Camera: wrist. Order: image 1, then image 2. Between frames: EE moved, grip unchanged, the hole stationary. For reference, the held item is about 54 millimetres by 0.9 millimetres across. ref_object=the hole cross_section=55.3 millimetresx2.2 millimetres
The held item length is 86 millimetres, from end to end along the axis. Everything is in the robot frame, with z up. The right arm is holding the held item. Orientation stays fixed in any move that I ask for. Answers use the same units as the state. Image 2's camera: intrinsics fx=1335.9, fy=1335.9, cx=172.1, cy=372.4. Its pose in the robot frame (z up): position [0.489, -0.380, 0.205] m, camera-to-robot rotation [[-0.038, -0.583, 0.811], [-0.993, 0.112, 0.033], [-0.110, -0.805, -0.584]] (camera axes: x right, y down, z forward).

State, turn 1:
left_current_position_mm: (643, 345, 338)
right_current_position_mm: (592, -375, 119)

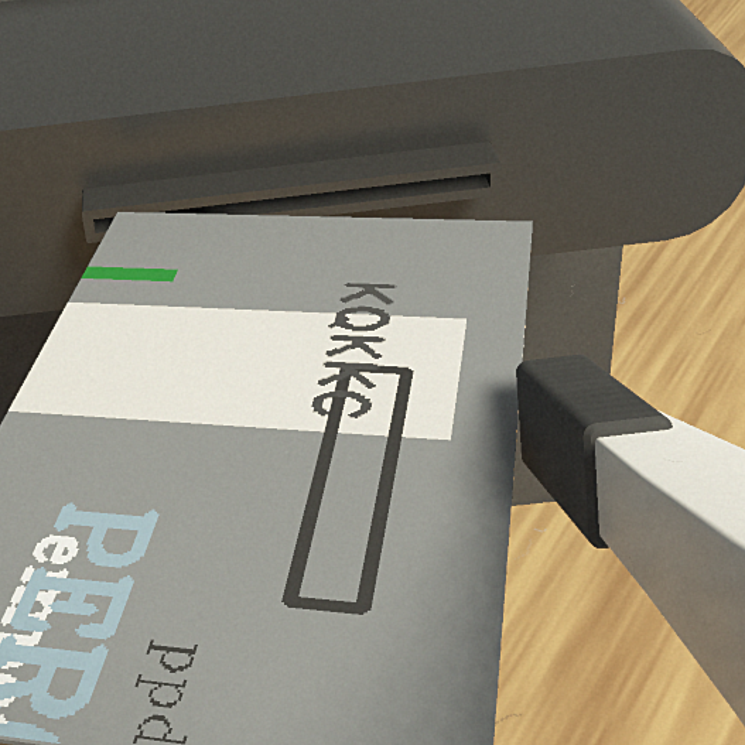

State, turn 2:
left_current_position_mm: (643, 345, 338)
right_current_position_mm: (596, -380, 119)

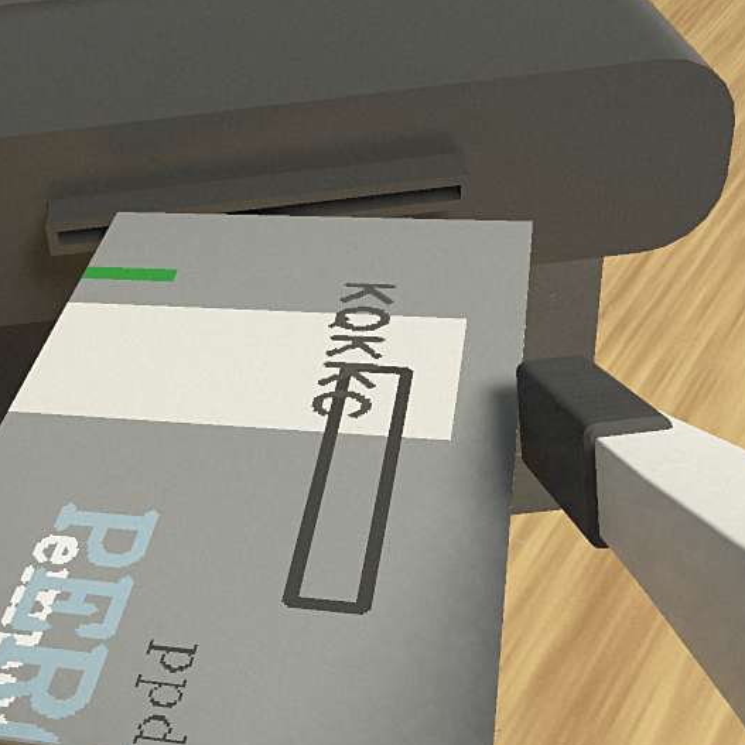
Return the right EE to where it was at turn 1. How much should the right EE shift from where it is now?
(-4, 5, 0)
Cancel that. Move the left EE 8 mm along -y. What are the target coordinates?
(643, 337, 338)
